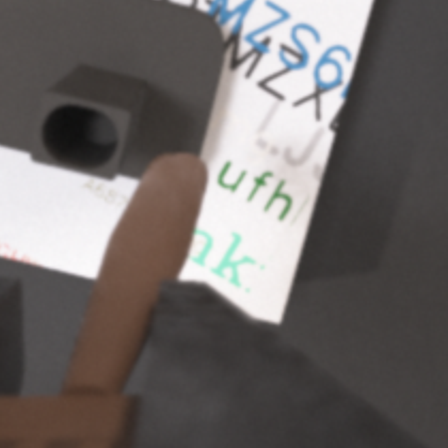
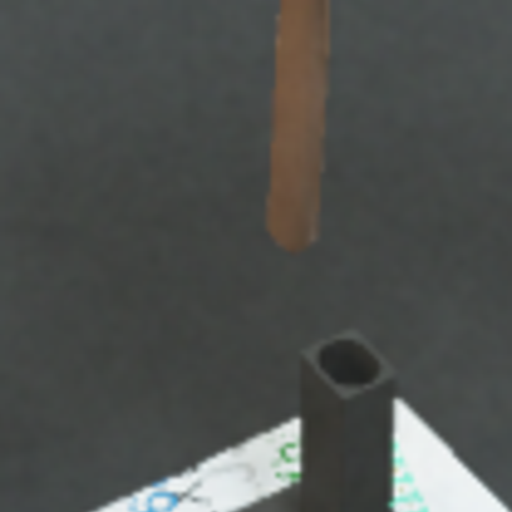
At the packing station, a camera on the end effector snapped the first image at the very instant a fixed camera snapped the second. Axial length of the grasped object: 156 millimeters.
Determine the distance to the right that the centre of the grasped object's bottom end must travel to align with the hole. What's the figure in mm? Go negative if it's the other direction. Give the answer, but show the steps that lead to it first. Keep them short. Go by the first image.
Leading end at (179, 172), hole at (79, 136)
Gap along the axis ≈ 21.3 mm
Pushed straight in, it lands at (181, 154)
Its miss has a component of 102.1 px to the right
Scale that way ≈ 4.84 px/mm
Offset = 102.1 / 4.84 = 21.1 mm
=> -21.1

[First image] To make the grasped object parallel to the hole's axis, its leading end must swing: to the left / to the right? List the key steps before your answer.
Leading end at (179, 172)
50 mm back along its center line: (154, 234)
If it were straight, that would be at (169, 231)
The difference has a component of 15.6 px to the left
At about 6.75 px/mm, that's 15.6 / 6.75 = 2.3 mm
Its rear end leans asin(2.3 / 50) = 3° that way, so its leading end points to the right
=> left

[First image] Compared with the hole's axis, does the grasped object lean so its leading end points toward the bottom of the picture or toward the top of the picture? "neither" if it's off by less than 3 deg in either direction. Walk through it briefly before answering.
Leading end at (179, 172)
50 mm back along its center line: (154, 234)
If it were straight, that would be at (169, 231)
The difference has a component of 2.5 px toward the bottom of the picture
At about 6.61 px/mm, that's 2.5 / 6.61 = 0.4 mm
Its rear end leans asin(0.4 / 50) = 0° that way
=> neither

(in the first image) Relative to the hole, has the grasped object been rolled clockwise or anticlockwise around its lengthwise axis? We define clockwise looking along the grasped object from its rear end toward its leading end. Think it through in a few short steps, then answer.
Across its leading end, its midline runs from (160, 173) to (197, 172)
Matched to the hole, that would run from (160, 168) to (197, 177)
So it's rolled about 16° anticlockwise
=> anticlockwise

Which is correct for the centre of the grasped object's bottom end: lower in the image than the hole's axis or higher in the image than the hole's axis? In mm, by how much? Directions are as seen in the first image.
lower, 3.5 mm
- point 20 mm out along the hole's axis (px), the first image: (68, 152)
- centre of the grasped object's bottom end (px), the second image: (291, 243)
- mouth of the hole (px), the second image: (348, 363)
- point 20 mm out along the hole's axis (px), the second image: (350, 299)
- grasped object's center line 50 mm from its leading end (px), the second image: (301, 75)
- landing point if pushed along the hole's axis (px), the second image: (291, 311)

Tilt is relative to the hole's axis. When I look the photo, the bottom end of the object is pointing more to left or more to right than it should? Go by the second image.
left

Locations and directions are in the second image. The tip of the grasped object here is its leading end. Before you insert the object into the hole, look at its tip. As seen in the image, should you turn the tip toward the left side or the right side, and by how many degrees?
The right side, 2 degrees

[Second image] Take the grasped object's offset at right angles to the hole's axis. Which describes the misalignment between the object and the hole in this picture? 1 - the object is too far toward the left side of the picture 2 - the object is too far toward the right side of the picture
1
